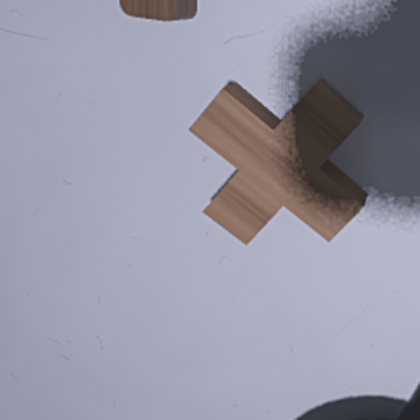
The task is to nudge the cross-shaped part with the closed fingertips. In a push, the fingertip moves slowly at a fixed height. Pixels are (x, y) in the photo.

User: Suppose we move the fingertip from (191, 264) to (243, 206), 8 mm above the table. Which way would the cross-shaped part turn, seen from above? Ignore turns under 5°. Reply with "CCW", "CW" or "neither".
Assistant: neither
